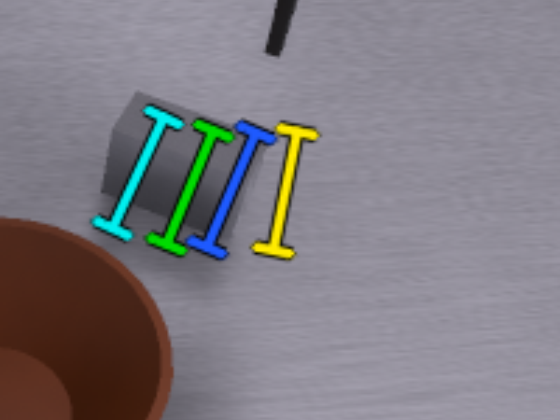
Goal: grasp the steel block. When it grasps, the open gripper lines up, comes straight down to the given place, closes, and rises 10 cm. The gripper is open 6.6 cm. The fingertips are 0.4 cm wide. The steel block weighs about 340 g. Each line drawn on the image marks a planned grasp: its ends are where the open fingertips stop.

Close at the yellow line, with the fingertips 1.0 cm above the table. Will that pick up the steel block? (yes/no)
no
